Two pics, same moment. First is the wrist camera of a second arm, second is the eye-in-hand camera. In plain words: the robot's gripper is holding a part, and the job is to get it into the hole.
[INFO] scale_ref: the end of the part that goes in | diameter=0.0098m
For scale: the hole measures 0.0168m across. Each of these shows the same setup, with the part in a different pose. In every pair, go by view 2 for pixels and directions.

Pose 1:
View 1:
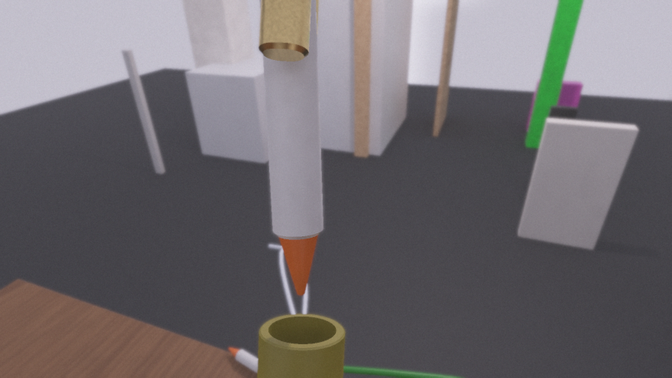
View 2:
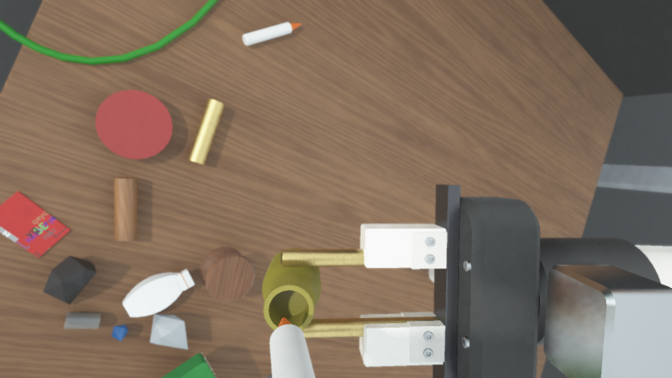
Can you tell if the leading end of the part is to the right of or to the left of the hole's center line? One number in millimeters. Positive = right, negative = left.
-1.4
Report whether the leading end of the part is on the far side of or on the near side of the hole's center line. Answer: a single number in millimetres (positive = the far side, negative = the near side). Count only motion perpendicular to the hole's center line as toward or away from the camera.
1.1
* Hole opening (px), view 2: (288,310)
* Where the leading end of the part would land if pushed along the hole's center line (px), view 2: (285,312)
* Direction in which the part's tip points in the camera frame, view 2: [-0.21, -0.11, 0.97]
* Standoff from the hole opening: 8.3 mm

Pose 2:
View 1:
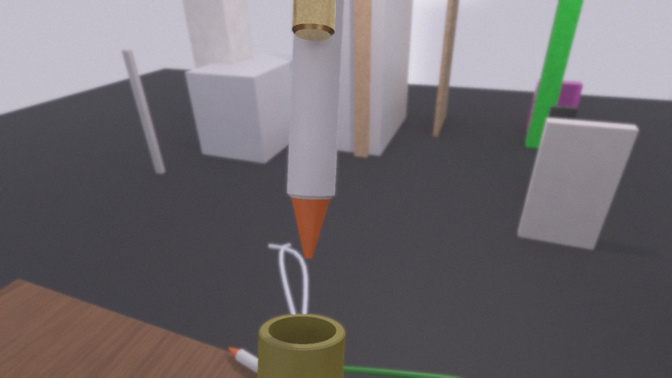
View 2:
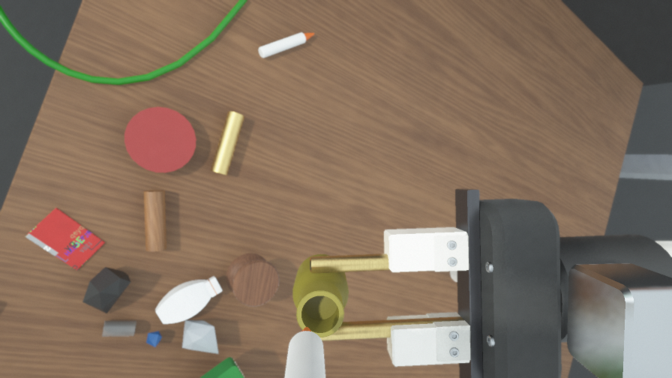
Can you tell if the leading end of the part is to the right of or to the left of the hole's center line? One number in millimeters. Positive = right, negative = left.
-5.3
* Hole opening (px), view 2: (320,314)
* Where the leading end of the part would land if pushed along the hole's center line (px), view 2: (308,314)
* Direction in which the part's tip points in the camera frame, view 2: [-0.07, -0.03, 1.00]
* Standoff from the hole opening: 16.7 mm

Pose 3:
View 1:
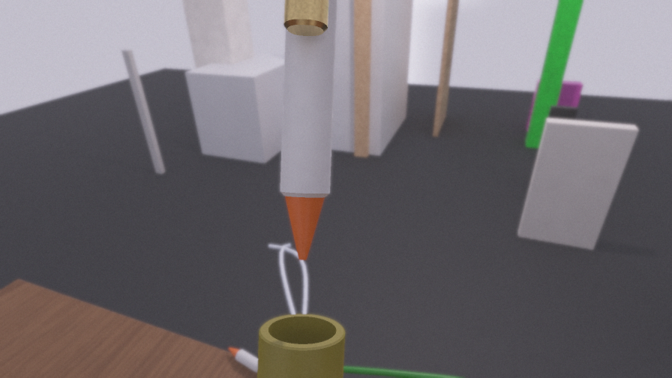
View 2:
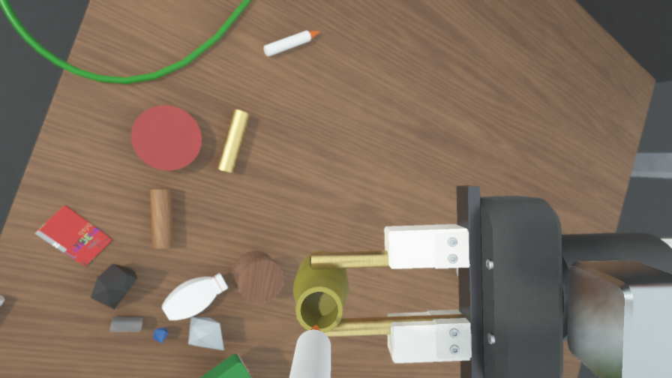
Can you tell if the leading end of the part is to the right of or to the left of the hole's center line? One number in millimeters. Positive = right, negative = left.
-0.8
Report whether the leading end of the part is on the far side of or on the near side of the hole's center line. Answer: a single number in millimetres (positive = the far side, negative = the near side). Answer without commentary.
0.9
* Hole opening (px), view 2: (319,310)
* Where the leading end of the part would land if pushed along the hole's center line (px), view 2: (317,312)
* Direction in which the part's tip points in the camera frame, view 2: [-0.01, -0.04, 1.00]
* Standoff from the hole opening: 17.1 mm

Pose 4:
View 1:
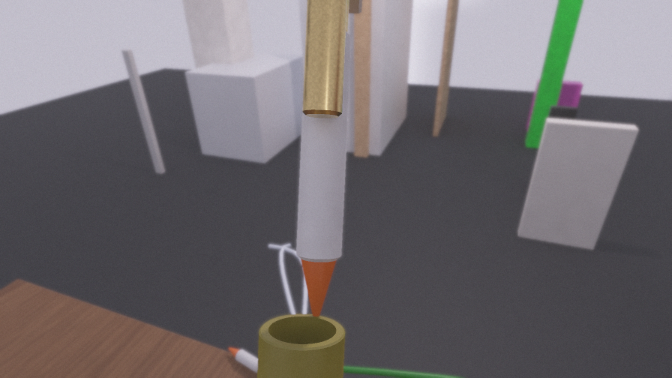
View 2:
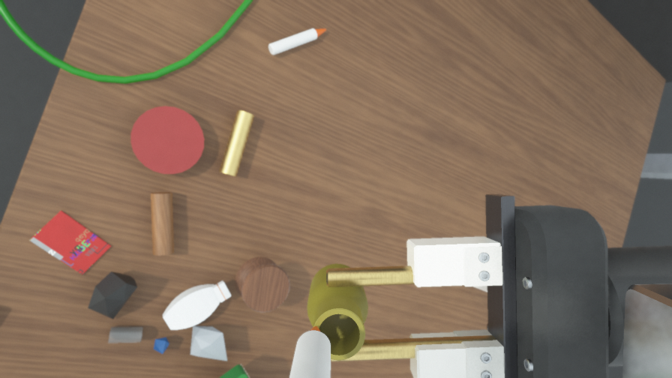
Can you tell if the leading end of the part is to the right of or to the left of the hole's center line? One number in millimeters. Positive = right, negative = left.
-9.3
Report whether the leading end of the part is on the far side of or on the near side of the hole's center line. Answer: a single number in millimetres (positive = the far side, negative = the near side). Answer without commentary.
-2.3
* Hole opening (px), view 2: (338,334)
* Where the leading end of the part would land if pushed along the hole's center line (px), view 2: (315,328)
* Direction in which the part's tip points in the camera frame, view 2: [-0.01, -0.03, 1.00]
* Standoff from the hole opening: 0.2 mm

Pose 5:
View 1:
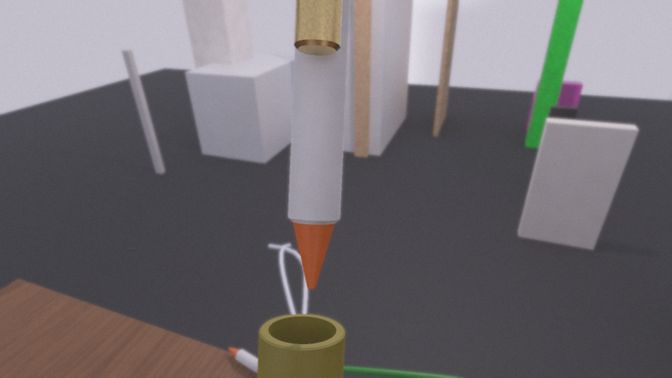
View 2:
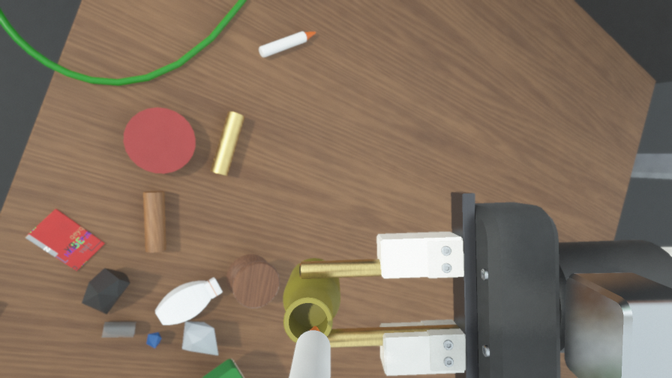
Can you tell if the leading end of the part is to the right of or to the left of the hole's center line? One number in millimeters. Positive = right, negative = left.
3.2
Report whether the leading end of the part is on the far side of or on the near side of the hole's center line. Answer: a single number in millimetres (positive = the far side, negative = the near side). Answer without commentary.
-2.4
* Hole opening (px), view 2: (308,322)
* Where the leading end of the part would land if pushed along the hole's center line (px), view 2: (316,317)
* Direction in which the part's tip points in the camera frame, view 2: [-0.01, -0.03, 1.00]
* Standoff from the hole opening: 11.5 mm
